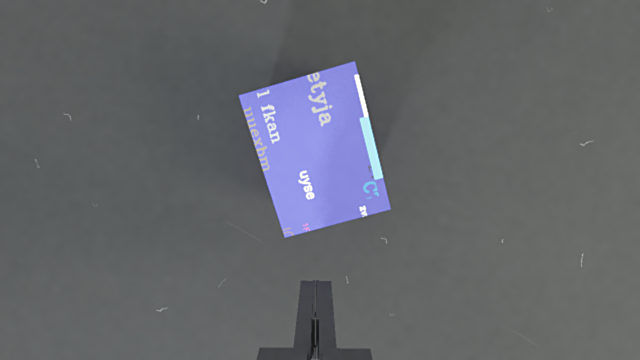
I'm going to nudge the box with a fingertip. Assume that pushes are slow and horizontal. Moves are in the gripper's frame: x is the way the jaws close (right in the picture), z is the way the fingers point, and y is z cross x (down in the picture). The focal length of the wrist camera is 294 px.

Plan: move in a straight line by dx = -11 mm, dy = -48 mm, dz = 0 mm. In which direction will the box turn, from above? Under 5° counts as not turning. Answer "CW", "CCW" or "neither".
CW

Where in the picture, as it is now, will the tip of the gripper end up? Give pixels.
(293, 205)

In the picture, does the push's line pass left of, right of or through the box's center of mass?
Left of it
